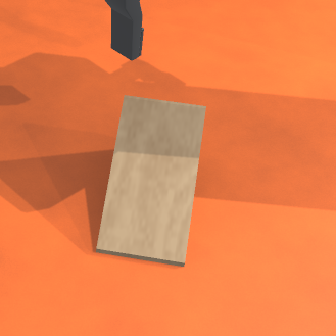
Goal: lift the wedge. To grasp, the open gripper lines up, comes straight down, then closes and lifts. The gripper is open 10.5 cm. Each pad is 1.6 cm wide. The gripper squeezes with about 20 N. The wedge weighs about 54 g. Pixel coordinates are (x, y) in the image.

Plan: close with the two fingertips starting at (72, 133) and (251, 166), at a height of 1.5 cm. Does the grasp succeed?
Yes
